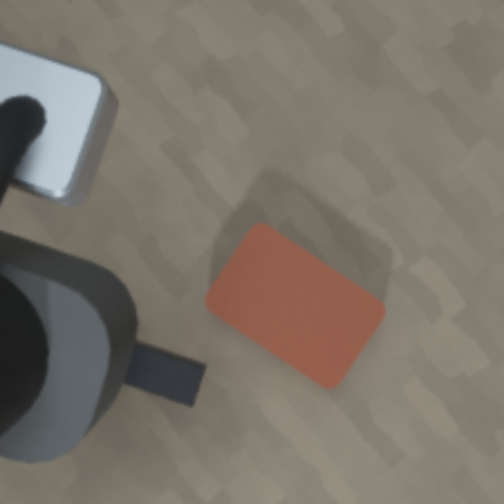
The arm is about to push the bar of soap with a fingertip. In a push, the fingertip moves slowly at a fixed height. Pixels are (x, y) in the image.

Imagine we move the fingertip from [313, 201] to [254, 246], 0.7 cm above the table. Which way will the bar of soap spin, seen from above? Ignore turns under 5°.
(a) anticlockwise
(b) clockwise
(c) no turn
a
